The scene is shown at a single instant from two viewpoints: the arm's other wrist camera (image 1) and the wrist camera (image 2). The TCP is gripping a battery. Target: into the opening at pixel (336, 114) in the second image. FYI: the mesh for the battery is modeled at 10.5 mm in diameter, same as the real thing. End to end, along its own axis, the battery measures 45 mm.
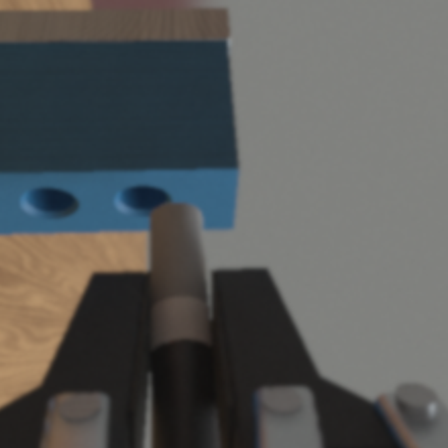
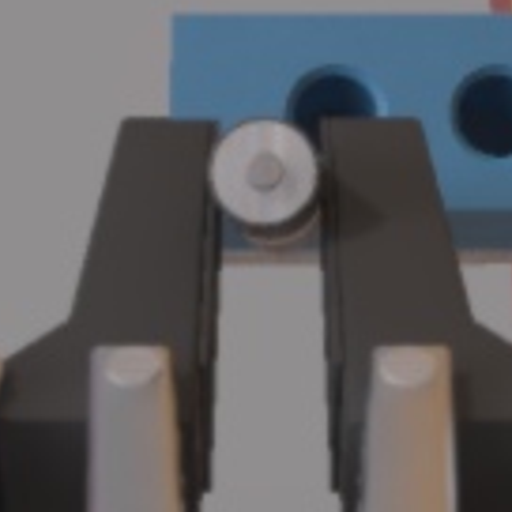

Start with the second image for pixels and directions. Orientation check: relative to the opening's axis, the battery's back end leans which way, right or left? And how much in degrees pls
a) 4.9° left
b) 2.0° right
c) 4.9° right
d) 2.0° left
d
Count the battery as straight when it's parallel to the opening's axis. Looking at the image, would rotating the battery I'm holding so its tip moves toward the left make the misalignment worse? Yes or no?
No
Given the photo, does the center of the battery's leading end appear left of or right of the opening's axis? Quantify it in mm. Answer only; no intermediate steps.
7 mm left
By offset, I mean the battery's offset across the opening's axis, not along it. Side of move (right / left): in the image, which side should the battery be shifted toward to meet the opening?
Right
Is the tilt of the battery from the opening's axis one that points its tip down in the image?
No
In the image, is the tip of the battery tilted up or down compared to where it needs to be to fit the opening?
up
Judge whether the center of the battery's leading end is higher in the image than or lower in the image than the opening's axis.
Lower
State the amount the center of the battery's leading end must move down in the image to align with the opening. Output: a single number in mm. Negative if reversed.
-14
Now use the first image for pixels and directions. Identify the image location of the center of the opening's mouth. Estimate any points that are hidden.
[143, 201]
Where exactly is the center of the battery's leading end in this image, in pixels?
[175, 216]
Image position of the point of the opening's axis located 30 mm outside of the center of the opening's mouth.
[138, 341]
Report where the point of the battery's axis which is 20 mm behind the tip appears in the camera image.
[179, 315]
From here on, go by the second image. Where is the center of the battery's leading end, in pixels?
[278, 209]
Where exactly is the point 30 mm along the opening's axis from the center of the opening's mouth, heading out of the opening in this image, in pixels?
[346, 55]
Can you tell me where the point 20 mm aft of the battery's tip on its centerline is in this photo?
[272, 194]
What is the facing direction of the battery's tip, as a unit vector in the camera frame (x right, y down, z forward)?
[0.03, 0.14, 0.99]
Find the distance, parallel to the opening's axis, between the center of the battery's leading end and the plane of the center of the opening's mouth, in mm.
12 mm
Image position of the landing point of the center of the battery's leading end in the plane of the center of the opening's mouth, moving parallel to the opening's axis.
[277, 224]
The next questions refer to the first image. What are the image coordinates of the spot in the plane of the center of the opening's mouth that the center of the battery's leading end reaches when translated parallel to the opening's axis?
[175, 165]
